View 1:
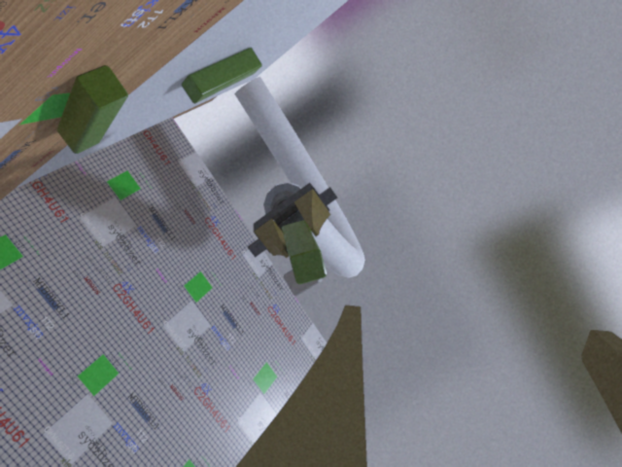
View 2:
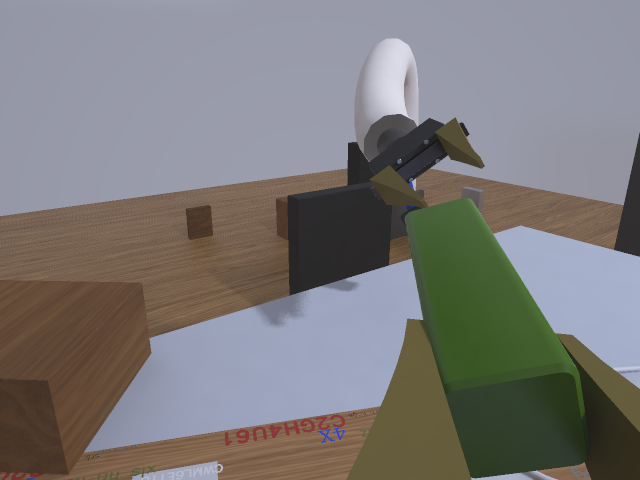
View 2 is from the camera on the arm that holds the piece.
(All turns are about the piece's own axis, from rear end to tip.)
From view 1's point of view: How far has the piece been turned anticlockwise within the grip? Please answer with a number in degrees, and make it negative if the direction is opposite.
-21

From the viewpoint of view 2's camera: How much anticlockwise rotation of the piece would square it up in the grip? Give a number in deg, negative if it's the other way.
-21
